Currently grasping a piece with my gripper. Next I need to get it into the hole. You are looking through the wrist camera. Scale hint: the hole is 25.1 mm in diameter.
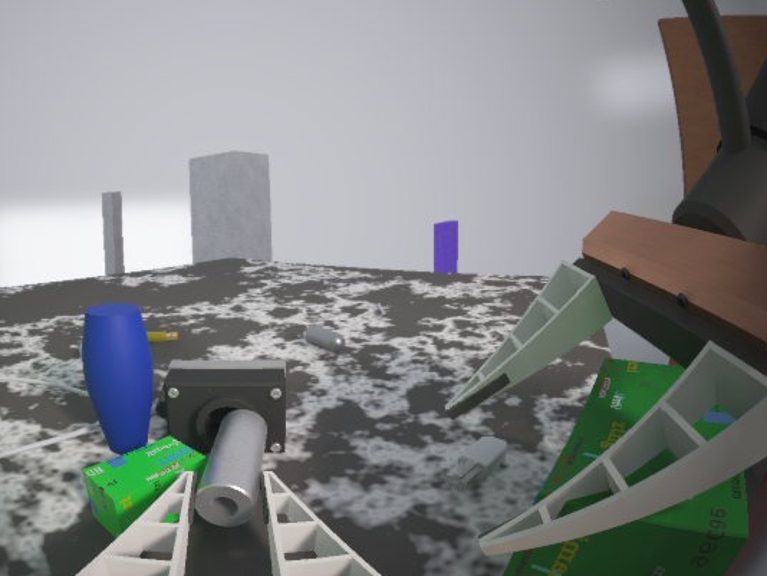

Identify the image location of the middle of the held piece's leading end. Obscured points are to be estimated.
[243, 429]
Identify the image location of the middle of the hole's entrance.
[228, 427]
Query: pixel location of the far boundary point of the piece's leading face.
[241, 447]
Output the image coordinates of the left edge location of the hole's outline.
[204, 424]
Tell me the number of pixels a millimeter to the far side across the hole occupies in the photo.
1.6
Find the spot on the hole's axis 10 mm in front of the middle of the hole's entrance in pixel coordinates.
[226, 436]
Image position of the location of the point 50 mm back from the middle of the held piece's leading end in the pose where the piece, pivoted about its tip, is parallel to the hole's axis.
[239, 488]
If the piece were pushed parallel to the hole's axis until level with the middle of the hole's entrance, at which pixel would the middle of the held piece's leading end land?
[244, 427]
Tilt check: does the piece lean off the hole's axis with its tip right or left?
Right
